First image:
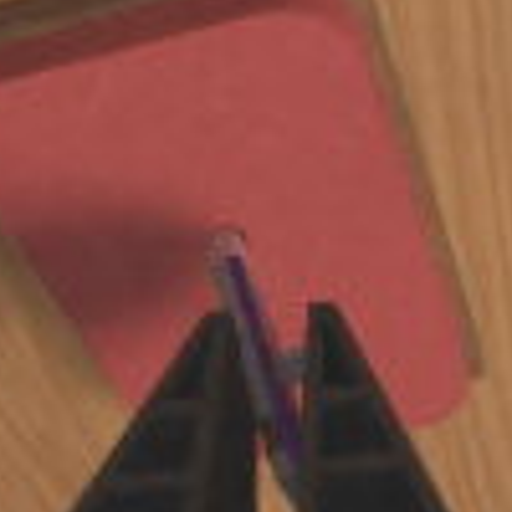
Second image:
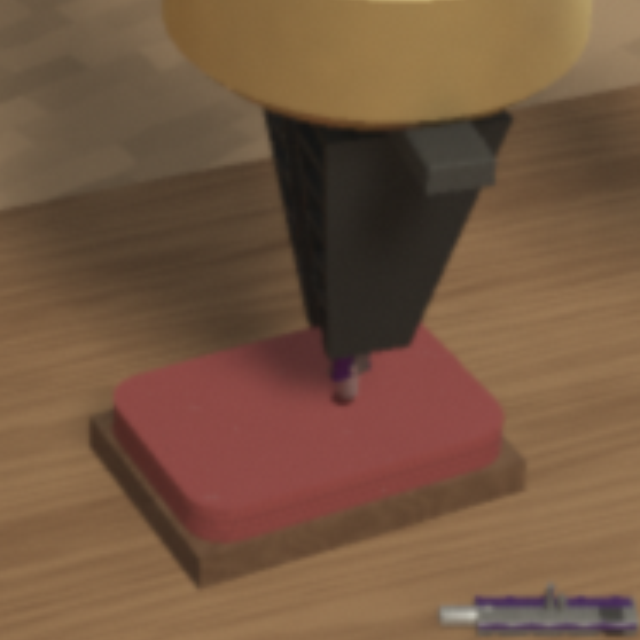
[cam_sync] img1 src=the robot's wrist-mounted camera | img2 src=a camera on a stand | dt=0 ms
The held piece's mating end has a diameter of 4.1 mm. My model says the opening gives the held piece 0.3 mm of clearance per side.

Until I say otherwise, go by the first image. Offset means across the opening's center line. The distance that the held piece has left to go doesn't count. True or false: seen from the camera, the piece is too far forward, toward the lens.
True
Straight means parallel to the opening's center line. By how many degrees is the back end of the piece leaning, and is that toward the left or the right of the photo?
16°, toward the right.
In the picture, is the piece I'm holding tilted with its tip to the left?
Yes
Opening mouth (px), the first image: (228, 242)
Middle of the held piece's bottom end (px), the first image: (224, 242)
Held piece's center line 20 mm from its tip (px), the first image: (263, 364)
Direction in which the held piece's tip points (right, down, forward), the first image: [-0.31, -0.74, 0.60]
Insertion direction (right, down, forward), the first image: [-0.05, -0.73, 0.68]
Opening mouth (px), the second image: (341, 398)
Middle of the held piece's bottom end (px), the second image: (347, 390)
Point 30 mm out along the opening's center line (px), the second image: (347, 274)
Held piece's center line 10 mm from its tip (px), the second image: (349, 359)
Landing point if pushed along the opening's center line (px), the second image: (347, 396)
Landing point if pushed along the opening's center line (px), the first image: (225, 234)
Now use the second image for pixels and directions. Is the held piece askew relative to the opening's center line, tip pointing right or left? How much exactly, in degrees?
Left, 1°
